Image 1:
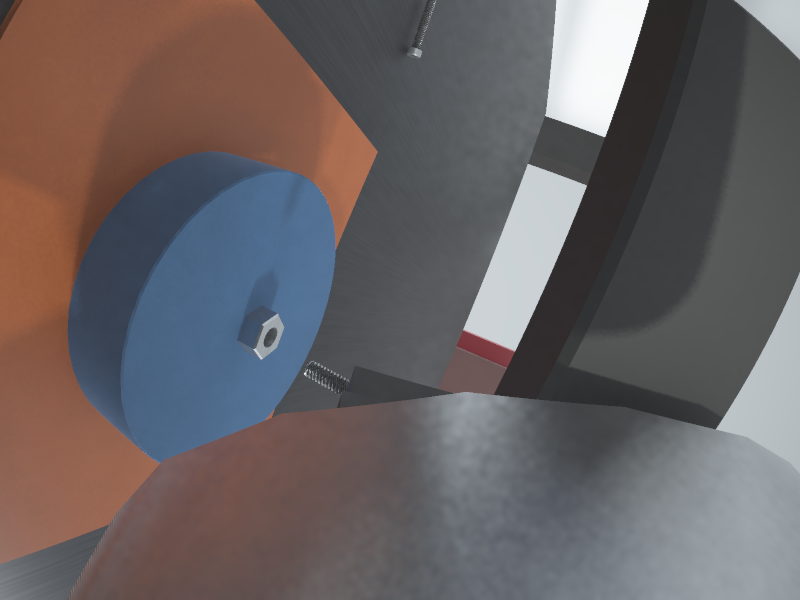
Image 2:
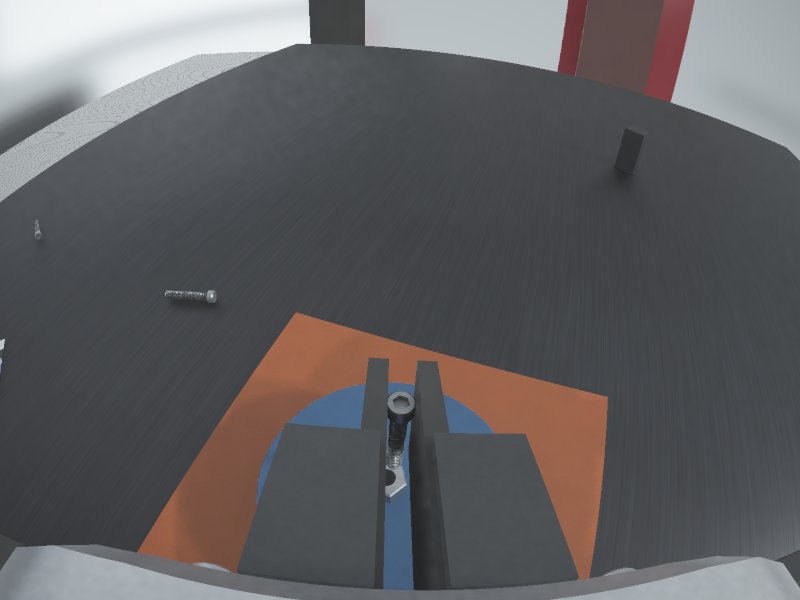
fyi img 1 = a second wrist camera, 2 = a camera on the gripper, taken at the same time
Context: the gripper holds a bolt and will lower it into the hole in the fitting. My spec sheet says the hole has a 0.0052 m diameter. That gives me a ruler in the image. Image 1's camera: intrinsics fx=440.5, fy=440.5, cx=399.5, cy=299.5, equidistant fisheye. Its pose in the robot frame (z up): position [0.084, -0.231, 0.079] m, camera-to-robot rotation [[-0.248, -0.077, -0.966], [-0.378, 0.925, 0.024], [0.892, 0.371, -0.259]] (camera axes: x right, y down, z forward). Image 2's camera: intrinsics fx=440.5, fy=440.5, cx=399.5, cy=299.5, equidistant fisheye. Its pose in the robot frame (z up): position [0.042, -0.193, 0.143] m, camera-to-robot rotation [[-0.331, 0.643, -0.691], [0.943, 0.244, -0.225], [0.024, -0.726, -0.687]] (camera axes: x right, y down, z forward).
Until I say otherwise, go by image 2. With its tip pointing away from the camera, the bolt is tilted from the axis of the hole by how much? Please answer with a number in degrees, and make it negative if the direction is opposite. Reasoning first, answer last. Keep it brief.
Tip at [393, 463]
20 mm back along its center line: [398, 423]
If it were straight, that would be at [394, 423]
The difference has a component of 0.0 px nearer to the camera
At about 4.01 px/mm, that's 0.0 / 4.01 = 0.0 mm
Its back end leans asin(0.0 / 20) = 0° that way
Answer: 0
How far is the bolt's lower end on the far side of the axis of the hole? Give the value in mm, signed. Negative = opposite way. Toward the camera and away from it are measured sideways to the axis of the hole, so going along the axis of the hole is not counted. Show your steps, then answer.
Image 2: tip at [393, 463], hole at [386, 477]
Image 1: tip at [308, 367], hole at [270, 337]
Let g be the gap along the axis, d the offset away from image 2's camera, and s the offset to the right in image 2
s ≈ 1.8 mm
In image 2 it looks 3.6 mm out along the axis: 0.4 g + 0.92 d - 0.02 s = 3.6
In image 1 it looks 10.5 mm out along the axis: 0.88 g + 0.4 d + 0.26 s = 10.5
Solving: g = 12.0 mm, d = -1.3 mm
Answer: -1.3
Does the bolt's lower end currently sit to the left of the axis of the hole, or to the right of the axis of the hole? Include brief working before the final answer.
Tip at [393, 463], hole at [386, 477]
Gap along the axis ≈ 11.9 mm
Pushed straight in, it lands at [393, 481]
Its miss has a component of 6.6 px to the right
Scale that way ≈ 3.67 px/mm
Offset = 6.6 / 3.67 = 1.8 mm
Answer: right
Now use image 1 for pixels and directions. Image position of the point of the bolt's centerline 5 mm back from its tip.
[327, 378]
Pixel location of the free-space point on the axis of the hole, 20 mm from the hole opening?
[344, 374]
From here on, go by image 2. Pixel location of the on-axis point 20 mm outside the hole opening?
[386, 444]
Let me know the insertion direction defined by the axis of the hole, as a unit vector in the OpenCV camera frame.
[-0.02, 0.73, 0.69]
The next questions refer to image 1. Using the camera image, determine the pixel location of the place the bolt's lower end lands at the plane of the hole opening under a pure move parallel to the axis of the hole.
[266, 345]
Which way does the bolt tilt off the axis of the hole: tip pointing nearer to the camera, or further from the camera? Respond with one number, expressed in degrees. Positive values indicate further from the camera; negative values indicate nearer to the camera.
-1
